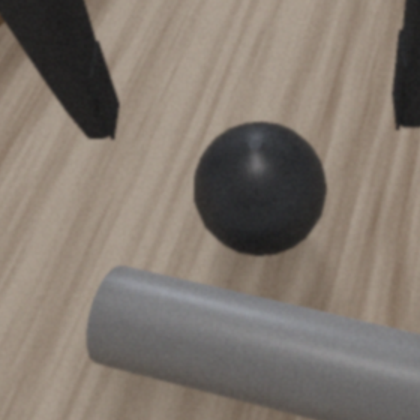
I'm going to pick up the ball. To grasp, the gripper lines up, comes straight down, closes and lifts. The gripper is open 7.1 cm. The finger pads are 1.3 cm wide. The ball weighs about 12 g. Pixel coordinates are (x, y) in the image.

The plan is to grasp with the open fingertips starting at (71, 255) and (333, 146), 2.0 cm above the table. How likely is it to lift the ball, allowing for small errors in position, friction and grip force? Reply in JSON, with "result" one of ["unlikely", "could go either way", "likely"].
{"result": "likely"}
